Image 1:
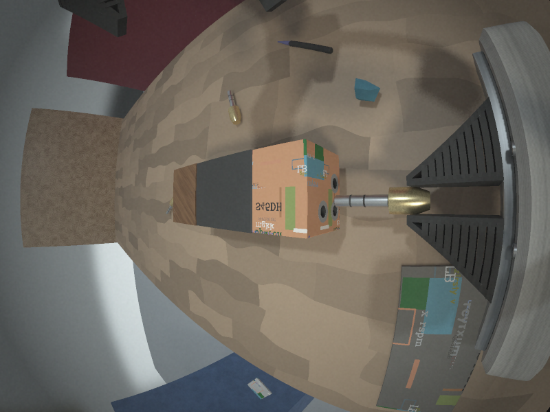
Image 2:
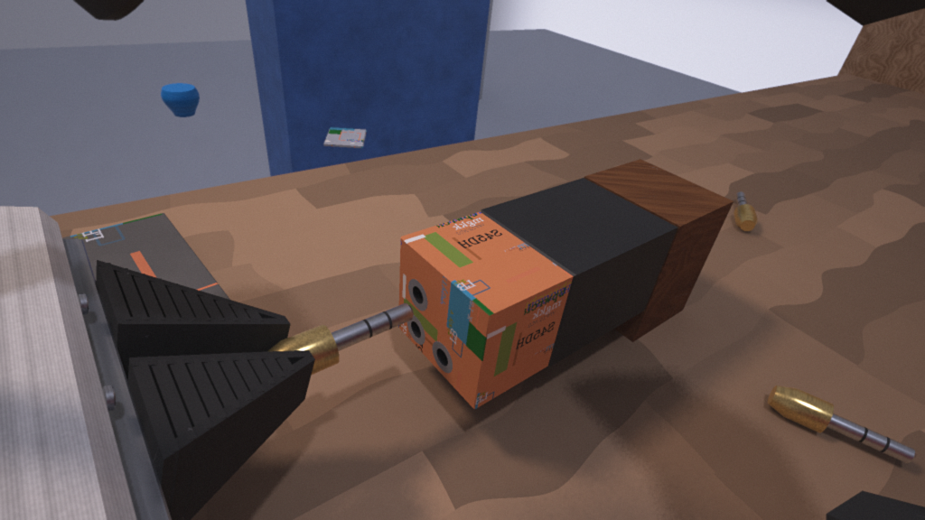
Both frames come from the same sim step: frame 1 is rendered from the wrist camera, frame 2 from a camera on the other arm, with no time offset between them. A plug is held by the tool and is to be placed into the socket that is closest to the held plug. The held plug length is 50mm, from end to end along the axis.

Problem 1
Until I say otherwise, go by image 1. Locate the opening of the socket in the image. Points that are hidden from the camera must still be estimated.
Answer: (323, 211)
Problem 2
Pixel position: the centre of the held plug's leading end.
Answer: (335, 201)
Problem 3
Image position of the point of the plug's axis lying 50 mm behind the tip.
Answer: (429, 200)
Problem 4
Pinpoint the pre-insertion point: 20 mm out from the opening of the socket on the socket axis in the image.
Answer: (357, 212)
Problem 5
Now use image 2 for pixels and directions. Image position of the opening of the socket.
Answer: (417, 295)
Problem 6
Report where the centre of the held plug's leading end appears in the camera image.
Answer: (410, 310)
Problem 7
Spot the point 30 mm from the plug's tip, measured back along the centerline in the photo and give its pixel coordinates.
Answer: (329, 344)
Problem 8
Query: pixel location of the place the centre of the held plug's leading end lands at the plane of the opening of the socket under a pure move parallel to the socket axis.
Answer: (427, 303)
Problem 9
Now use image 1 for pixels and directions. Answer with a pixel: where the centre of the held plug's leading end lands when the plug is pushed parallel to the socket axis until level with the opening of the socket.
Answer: (323, 201)
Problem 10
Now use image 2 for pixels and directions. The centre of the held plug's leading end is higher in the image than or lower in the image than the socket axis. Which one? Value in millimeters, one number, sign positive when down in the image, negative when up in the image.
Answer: 4.1
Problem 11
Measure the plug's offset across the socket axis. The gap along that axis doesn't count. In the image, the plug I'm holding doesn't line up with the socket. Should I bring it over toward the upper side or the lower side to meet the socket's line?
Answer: upper
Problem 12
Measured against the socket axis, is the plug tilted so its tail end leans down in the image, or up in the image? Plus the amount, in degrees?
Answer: 0.0°
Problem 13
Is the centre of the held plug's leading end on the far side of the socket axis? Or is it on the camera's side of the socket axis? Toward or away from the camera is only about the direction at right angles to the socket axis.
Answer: Camera's side
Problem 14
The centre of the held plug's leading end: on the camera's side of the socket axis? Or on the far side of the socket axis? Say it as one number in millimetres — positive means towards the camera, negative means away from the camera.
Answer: 4.1
